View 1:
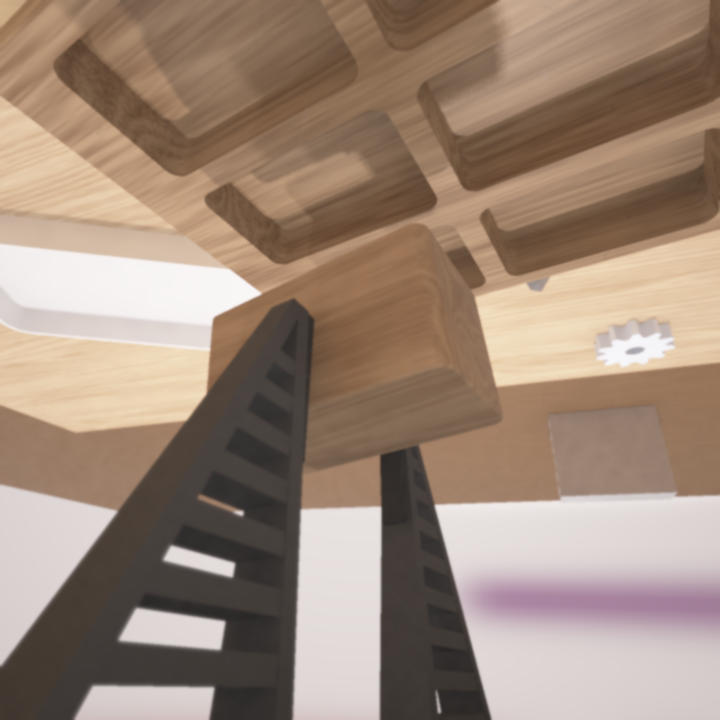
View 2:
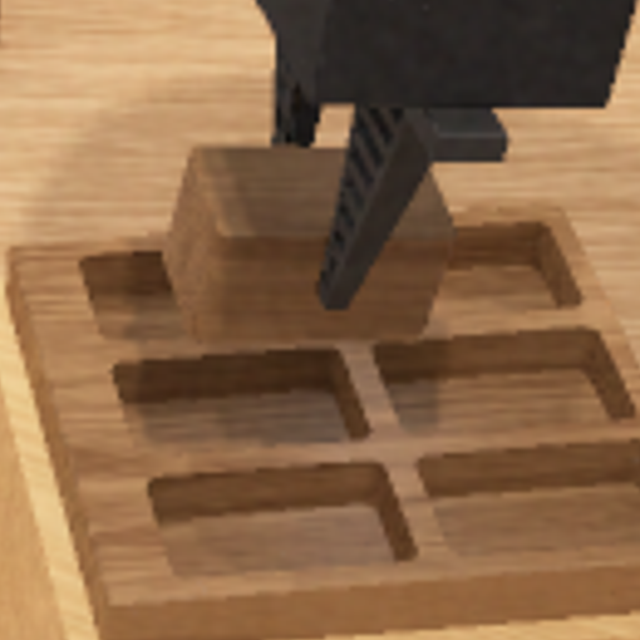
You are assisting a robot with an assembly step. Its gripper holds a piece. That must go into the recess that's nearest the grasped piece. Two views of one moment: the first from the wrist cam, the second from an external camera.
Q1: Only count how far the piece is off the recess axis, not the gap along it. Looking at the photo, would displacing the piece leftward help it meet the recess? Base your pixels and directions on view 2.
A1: Yes

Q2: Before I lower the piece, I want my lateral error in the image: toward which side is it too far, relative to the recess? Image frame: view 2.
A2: The right.

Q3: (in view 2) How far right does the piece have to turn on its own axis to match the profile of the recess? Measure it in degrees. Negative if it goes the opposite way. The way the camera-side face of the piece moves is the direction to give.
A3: 0

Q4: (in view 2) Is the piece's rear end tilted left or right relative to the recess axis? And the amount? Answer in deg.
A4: 7° right
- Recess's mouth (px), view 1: (319, 201)
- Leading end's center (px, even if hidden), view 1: (343, 309)
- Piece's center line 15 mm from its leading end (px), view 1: (348, 372)
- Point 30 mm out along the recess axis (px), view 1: (309, 306)
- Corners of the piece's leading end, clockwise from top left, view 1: (209, 318), (420, 218), (476, 300), (293, 369)
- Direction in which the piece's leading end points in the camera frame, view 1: [-0.08, -0.87, 0.49]
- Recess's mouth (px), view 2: (239, 400)
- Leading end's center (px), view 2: (290, 296)
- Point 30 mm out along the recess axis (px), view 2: (254, 291)
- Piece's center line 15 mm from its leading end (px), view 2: (308, 239)
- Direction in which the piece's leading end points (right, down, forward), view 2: [-0.08, 0.72, 0.69]
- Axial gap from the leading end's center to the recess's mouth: 30.8 mm
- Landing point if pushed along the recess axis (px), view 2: (273, 407)
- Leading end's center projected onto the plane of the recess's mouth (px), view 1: (349, 200)
